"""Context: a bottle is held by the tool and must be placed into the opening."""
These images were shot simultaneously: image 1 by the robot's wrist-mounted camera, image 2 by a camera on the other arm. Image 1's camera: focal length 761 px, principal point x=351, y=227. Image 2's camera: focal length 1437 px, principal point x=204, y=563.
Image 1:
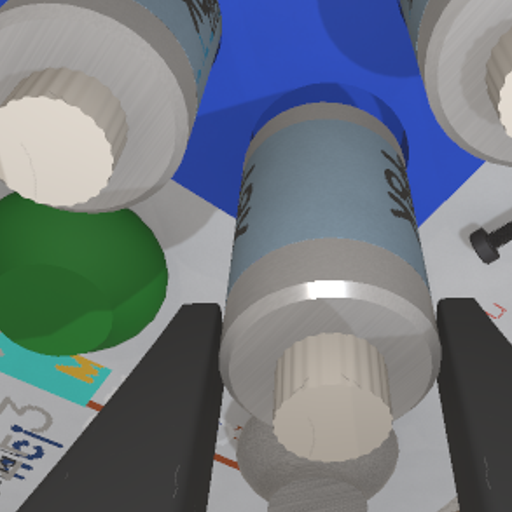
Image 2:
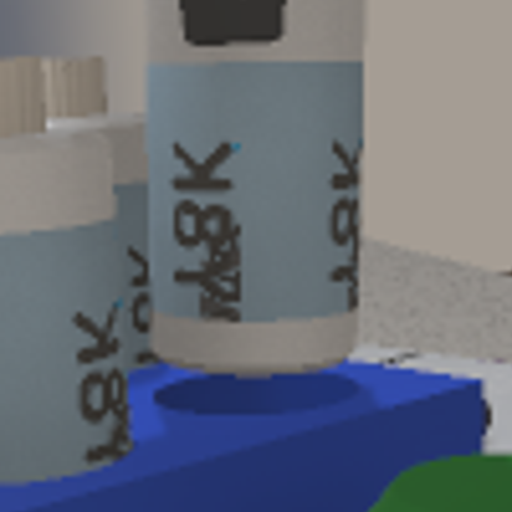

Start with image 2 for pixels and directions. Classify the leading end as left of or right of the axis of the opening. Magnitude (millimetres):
left, 0.3 mm
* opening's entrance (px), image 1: x=329, y=157
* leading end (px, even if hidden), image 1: x=324, y=170
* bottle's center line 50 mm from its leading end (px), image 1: x=328, y=299
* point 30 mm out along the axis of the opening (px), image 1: x=330, y=218
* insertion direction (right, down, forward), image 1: [-0.04, -0.56, 0.83]
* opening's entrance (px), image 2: x=256, y=391
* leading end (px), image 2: x=253, y=356
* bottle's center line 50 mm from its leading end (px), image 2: x=254, y=97
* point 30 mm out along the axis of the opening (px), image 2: x=250, y=242
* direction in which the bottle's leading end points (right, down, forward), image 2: [0.01, 0.95, 0.32]
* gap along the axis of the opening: 7.4 mm
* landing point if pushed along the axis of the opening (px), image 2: x=255, y=392
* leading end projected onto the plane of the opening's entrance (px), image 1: x=324, y=157
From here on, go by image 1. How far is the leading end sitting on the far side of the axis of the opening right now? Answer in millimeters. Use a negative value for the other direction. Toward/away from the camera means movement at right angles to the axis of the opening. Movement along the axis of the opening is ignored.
-0.1
